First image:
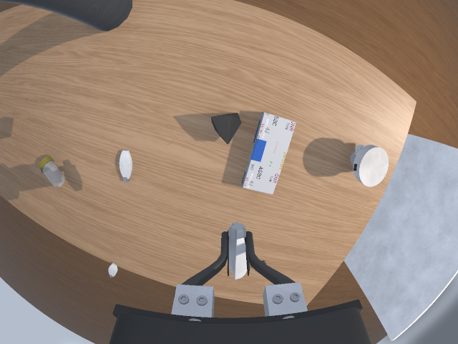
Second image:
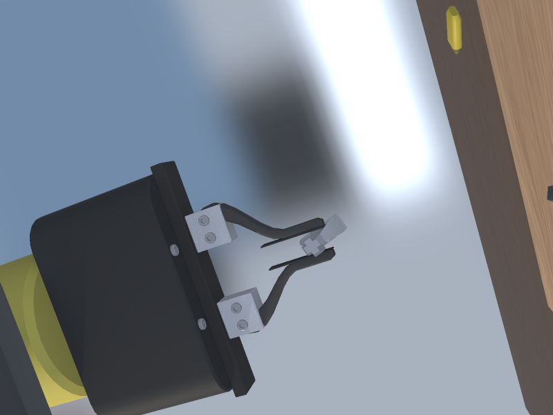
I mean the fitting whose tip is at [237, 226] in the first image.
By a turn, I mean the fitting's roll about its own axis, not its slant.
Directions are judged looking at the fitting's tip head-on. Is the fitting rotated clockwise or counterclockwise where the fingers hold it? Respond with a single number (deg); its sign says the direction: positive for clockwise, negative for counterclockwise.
-17.9

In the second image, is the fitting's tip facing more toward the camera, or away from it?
Toward

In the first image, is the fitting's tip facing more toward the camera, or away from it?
Toward

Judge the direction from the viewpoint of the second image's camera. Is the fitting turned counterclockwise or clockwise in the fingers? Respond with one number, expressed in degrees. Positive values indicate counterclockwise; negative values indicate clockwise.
17.9

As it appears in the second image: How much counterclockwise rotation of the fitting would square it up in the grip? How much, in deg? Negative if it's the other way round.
-17.9
